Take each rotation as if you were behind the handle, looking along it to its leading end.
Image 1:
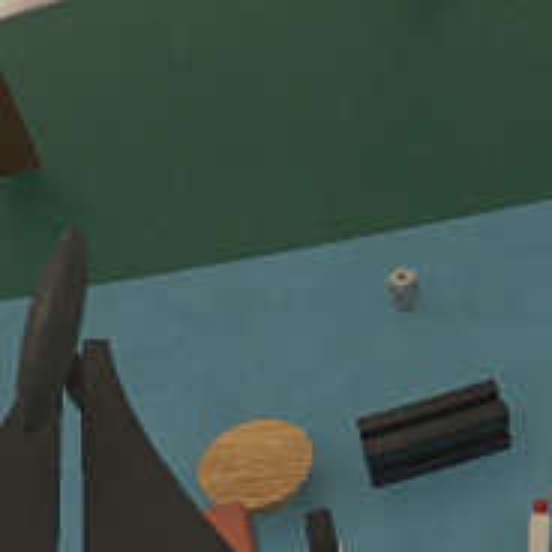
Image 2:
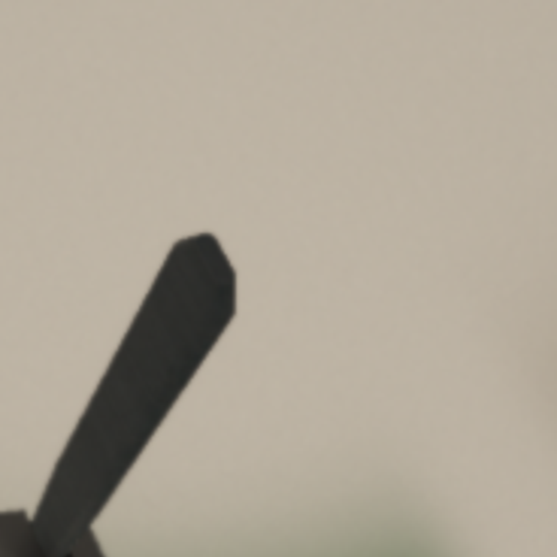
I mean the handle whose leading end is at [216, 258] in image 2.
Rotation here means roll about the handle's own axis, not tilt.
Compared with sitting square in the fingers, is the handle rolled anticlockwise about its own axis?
no

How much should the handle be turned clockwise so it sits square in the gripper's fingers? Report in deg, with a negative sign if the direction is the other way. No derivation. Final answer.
-14.3
